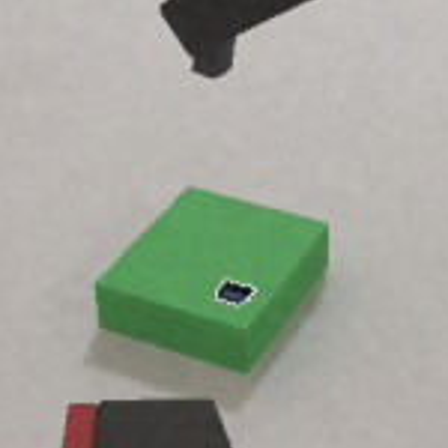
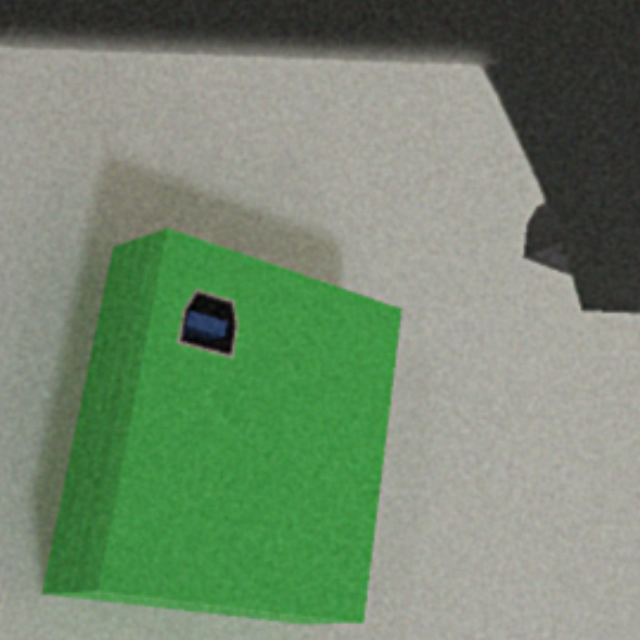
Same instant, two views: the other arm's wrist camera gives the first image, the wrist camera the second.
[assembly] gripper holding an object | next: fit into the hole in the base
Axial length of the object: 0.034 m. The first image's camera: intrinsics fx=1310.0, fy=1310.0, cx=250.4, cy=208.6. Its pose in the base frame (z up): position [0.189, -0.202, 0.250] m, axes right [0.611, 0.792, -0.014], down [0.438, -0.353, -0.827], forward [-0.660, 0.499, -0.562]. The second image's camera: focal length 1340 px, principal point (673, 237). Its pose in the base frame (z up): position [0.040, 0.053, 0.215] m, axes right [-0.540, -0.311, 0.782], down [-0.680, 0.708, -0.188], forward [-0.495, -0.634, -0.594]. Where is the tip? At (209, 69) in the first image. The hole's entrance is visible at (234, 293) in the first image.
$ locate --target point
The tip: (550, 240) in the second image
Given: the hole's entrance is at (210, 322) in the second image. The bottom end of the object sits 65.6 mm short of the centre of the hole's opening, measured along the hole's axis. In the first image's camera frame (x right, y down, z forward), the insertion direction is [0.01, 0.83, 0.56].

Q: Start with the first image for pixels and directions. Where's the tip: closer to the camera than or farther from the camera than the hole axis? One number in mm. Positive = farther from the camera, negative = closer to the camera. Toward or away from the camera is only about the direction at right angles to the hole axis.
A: +1

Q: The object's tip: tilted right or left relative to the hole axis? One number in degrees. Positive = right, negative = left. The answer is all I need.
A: -7

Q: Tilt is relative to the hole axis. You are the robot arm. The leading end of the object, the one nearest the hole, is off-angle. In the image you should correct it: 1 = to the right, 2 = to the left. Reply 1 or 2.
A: 1

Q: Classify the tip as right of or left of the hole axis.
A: left

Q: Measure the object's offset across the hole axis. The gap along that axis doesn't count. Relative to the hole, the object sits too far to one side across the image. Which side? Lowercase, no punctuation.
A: left

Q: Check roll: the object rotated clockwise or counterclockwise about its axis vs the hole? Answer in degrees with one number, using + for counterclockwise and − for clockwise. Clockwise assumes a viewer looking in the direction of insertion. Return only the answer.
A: -2
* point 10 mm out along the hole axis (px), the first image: (233, 262)
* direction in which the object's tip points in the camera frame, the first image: [-0.11, 0.77, 0.63]
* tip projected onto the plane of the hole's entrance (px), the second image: (235, 321)
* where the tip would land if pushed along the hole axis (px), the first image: (217, 291)

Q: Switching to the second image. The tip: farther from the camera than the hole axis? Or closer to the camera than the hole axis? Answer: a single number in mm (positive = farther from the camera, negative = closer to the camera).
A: +4
